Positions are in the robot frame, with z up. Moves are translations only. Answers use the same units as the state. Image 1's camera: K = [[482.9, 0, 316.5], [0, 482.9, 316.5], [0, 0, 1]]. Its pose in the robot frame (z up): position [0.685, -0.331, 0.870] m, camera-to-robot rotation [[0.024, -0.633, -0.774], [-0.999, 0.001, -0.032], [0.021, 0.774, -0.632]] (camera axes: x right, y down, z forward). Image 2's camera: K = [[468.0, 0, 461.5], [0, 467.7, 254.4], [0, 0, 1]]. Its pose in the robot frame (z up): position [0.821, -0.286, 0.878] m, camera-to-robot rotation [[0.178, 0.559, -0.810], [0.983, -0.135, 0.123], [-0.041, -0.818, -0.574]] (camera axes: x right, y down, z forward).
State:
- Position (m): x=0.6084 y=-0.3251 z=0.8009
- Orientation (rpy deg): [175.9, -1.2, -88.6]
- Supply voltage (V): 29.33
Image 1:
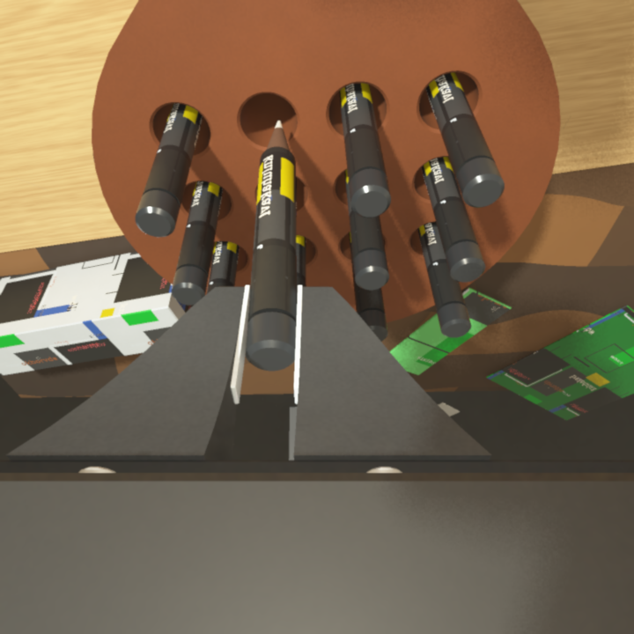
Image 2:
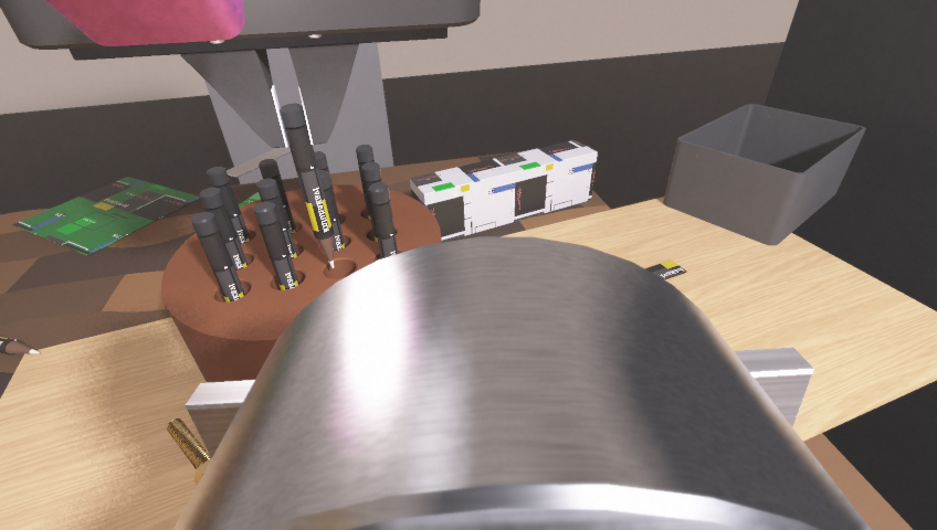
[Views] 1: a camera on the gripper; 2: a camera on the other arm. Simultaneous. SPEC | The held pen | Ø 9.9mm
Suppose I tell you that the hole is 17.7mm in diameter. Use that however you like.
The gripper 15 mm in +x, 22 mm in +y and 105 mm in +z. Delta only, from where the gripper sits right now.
x=0.0150 y=0.0220 z=0.1050

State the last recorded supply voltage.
29.33 V

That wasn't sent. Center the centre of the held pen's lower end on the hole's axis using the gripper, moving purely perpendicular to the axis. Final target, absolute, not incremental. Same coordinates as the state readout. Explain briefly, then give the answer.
Now at x=0.6084 y=-0.3251 z=0.8009
Move by x=-0.0009 y=0.0033 z=0.0000
x: 0.6084 - 0.0009 = 0.6075
y: -0.3251 + 0.0033 = -0.3218
z: 0.8009 + 0.0000 = 0.8009
Answer: x=0.6075 y=-0.3218 z=0.8009
